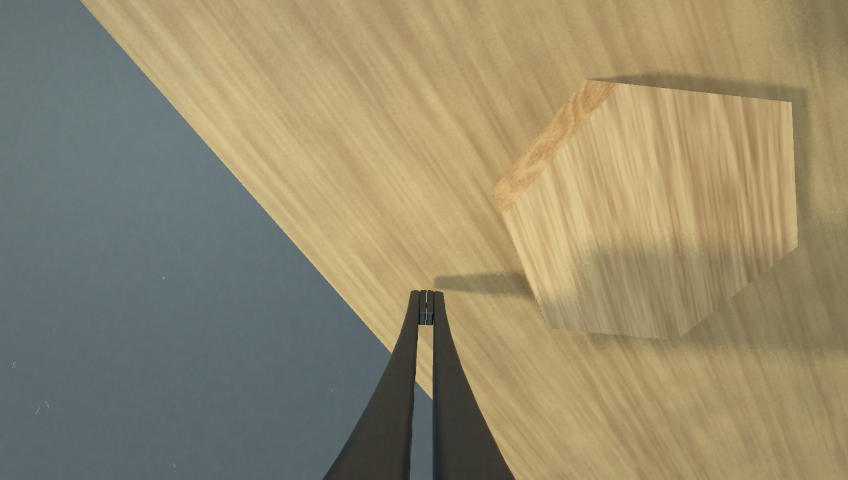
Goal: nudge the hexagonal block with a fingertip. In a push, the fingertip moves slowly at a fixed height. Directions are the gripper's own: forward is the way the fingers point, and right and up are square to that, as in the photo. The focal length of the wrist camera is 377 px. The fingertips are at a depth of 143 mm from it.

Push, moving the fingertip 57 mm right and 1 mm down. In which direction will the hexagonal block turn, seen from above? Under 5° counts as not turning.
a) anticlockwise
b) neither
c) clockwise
a

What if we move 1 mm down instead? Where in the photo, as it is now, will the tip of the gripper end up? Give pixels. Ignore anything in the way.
(426, 298)

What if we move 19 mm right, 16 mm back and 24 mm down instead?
(475, 376)
